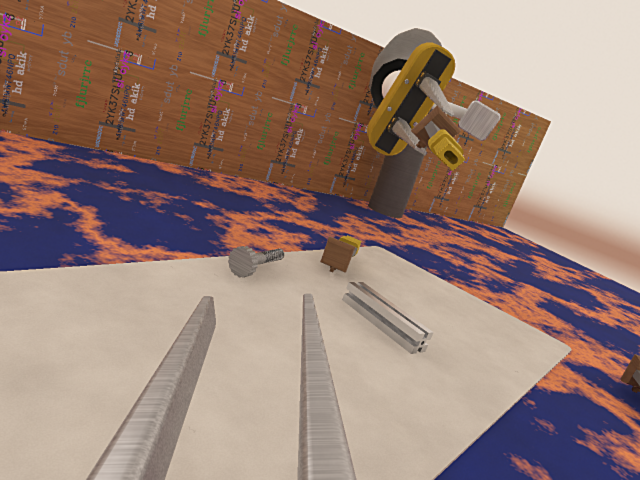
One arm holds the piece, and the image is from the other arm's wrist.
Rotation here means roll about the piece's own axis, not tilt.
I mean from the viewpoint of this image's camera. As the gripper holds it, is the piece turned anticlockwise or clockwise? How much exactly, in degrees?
Clockwise, 13 degrees
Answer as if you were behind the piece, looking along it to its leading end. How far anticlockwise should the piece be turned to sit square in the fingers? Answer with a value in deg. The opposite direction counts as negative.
-13
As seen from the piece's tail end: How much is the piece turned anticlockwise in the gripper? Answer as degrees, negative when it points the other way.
13
